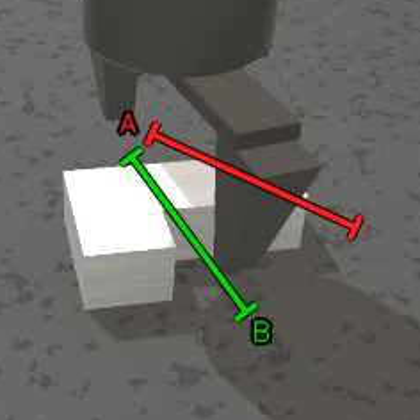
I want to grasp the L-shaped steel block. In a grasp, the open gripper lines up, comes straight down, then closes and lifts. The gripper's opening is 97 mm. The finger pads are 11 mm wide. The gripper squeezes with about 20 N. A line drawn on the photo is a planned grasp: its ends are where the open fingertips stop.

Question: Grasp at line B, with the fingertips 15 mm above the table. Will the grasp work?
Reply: Yes.
